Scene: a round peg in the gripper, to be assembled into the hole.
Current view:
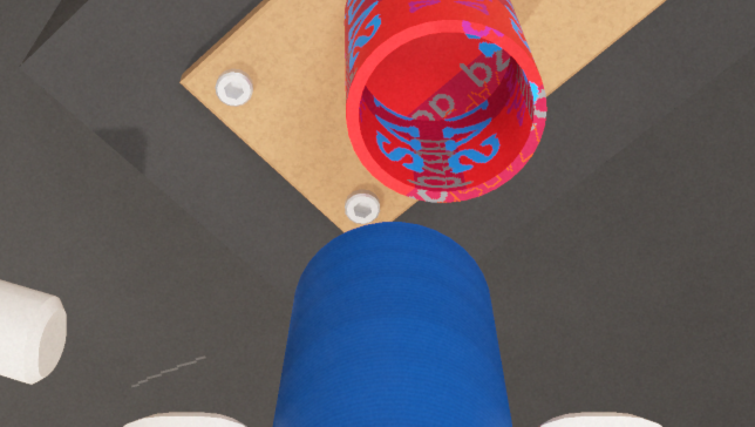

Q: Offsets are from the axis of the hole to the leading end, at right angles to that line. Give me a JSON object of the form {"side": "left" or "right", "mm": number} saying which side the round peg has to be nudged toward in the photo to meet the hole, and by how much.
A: {"side": "right", "mm": 8.4}

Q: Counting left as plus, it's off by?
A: 8.4 mm

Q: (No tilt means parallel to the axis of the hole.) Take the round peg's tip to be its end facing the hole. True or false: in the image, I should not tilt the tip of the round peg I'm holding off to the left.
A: False

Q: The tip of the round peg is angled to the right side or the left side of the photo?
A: It is angled to the right side.

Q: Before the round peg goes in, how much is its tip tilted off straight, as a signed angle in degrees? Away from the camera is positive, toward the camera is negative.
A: +7°

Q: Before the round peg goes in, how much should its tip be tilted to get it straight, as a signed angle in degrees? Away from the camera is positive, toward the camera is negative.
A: -7°

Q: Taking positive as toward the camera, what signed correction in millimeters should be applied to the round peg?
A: +8.6 mm

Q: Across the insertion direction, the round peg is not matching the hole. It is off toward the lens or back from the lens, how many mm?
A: Back from the lens, 8.6 mm.
